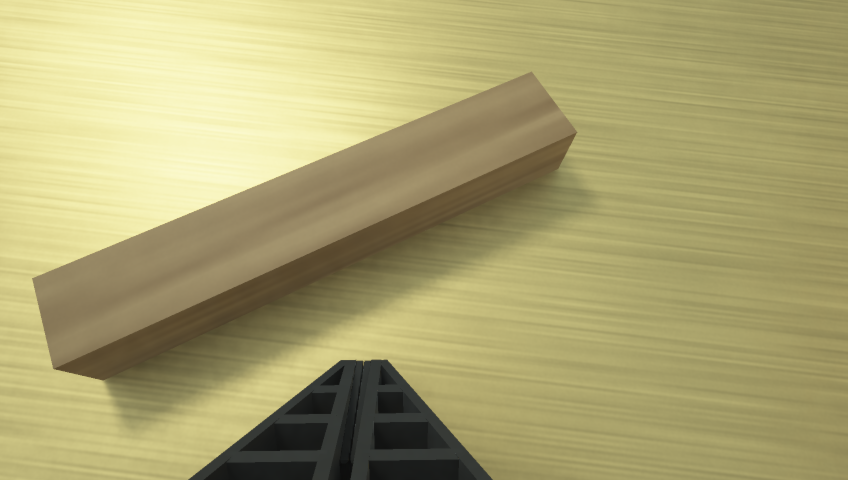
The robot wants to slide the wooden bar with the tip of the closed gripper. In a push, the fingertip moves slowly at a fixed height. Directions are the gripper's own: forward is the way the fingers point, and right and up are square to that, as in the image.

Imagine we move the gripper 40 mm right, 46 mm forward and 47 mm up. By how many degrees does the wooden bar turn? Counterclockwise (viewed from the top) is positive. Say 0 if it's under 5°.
12
